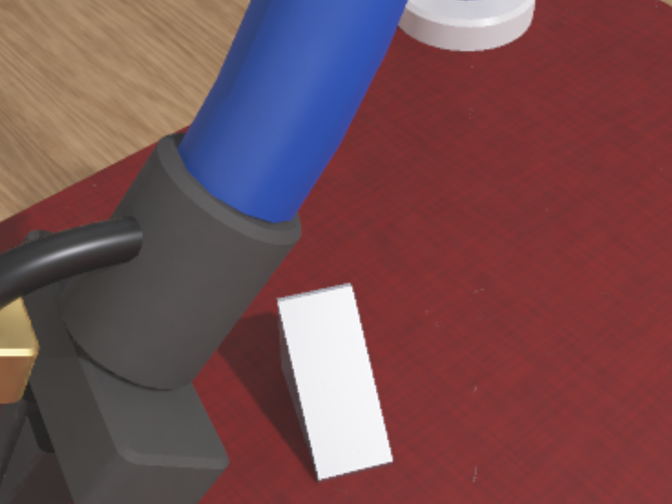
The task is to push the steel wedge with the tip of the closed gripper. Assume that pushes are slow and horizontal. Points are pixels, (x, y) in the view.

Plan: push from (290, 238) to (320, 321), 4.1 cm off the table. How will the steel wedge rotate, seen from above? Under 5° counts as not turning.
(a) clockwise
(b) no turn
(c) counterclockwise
b
